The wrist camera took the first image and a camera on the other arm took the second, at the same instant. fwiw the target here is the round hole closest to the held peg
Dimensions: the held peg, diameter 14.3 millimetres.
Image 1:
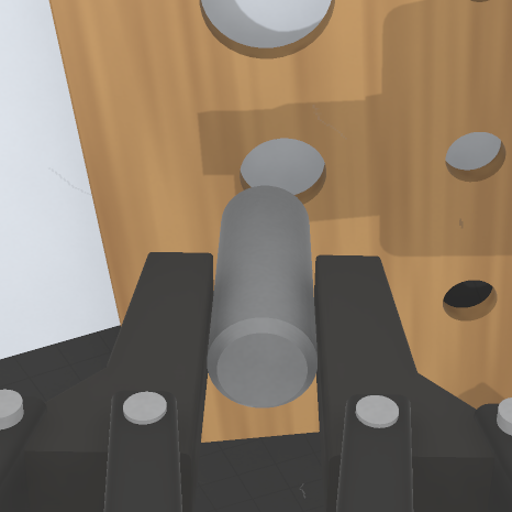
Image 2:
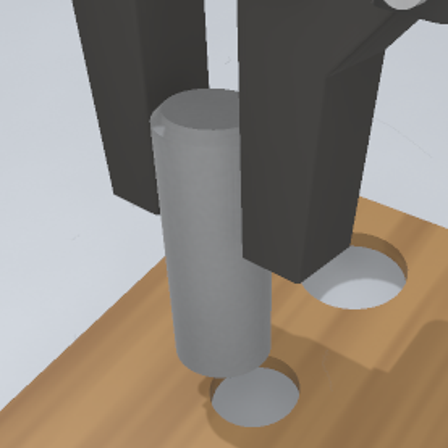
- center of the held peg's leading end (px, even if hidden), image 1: (265, 220)
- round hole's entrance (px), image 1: (283, 174)
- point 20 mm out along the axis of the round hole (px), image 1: (289, 250)
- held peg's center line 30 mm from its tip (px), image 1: (263, 331)
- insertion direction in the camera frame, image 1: [-0.06, -0.53, 0.84]
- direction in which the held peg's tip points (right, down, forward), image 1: [-0.01, -0.40, 0.92]
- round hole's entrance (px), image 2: (254, 389)
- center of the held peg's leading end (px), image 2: (224, 351)
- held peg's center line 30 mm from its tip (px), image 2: (214, 173)
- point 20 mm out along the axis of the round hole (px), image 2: (245, 305)
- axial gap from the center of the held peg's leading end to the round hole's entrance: 9.6 mm
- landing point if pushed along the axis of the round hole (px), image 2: (230, 388)
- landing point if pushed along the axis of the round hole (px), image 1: (263, 185)

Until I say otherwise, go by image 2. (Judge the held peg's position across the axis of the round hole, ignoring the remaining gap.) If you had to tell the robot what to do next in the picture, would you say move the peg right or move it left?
I'd say move it right.

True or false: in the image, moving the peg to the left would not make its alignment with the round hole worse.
False

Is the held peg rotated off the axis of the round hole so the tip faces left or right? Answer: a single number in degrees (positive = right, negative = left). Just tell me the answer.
-4

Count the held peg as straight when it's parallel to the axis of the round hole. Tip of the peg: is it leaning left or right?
Left.

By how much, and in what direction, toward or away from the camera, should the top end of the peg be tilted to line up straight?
8° toward the camera

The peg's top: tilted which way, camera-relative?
Away from the camera.

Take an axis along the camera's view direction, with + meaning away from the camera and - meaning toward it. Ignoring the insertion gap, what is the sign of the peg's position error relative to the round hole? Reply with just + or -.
+

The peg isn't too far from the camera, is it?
Yes, it is.

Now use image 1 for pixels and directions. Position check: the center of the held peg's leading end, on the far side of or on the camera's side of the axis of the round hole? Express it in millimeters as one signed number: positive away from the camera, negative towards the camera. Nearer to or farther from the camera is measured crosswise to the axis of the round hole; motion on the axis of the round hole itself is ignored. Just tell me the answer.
2.0

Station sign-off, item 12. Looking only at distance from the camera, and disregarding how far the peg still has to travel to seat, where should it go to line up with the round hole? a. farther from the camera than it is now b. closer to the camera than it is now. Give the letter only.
b
